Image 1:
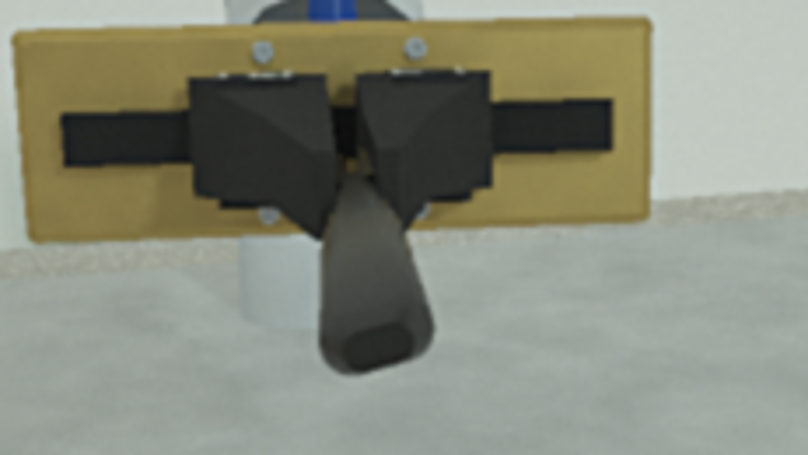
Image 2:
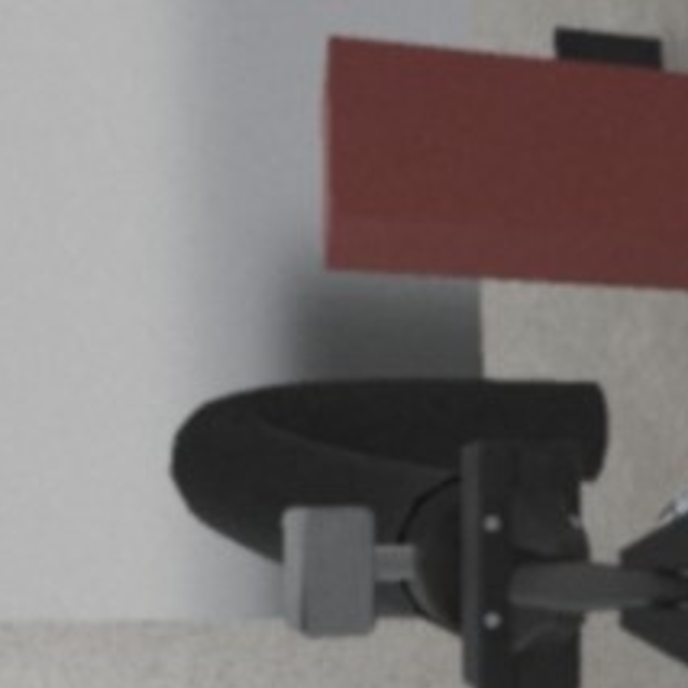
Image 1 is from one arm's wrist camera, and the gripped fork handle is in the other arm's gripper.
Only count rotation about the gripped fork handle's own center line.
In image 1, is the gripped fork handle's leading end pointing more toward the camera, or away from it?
Toward
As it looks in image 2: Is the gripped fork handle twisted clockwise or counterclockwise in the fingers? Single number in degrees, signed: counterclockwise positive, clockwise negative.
-14.1
